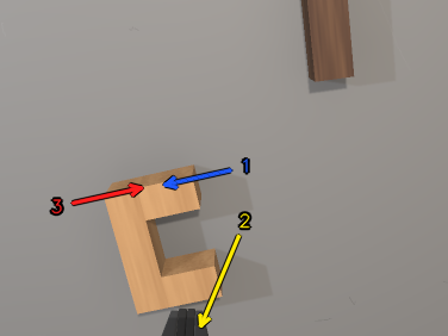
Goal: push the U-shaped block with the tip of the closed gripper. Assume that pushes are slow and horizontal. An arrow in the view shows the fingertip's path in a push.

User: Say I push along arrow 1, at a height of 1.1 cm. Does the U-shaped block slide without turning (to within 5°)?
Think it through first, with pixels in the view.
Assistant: The push goes from [229, 170] to [165, 184].
In the view, it goes mostly left.
The center of mass is at [159, 239].
The push's line passes above the center of mass.
Pushing left, above the center of mass, turns it counterclockwise.
Answer: No
